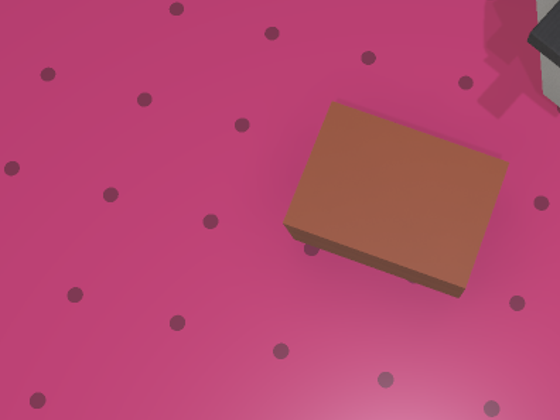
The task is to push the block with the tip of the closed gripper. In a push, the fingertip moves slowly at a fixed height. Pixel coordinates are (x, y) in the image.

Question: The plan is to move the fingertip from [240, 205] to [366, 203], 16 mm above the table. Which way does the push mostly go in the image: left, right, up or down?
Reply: right

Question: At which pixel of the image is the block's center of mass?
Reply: [397, 202]

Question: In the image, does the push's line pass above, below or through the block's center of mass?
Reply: Through it

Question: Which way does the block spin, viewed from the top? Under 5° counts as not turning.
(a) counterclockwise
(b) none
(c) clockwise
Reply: b
